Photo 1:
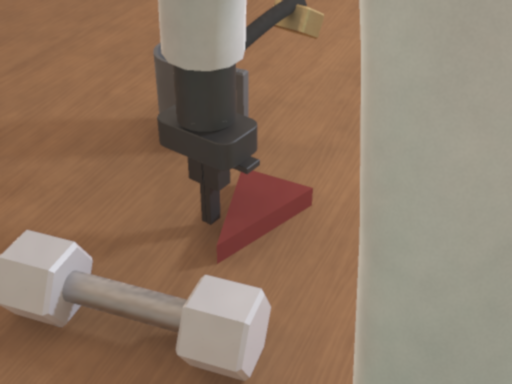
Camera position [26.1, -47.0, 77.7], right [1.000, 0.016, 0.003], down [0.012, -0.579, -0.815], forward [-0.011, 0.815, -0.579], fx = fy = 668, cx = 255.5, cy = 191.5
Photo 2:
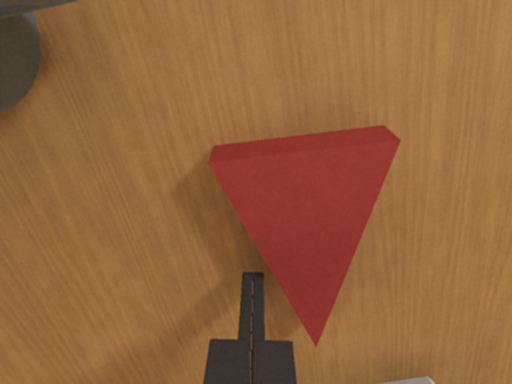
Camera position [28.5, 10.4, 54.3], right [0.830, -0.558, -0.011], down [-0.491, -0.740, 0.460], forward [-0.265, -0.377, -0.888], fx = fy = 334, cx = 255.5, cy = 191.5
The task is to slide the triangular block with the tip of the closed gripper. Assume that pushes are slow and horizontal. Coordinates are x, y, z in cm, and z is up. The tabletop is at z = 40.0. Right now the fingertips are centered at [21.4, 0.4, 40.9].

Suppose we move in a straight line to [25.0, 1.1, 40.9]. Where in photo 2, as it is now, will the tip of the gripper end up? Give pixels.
[305, 241]

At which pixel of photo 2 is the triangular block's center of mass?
[305, 220]

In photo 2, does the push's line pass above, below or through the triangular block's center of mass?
Below it

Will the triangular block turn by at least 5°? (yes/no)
yes
